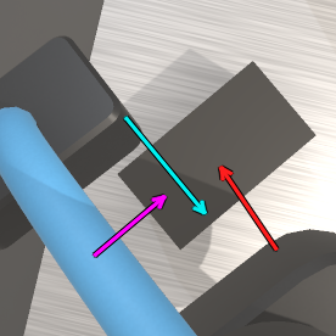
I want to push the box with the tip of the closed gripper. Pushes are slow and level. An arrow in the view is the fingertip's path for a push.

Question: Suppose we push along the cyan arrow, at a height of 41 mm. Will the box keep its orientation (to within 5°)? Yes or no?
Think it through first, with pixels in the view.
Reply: The push goes from [126, 118] to [204, 212].
In the view, it goes mostly down.
The center of mass is at [213, 156].
The push's line passes left of the center of mass.
Pushing down, left of the center of mass, turns it counterclockwise.
Answer: No
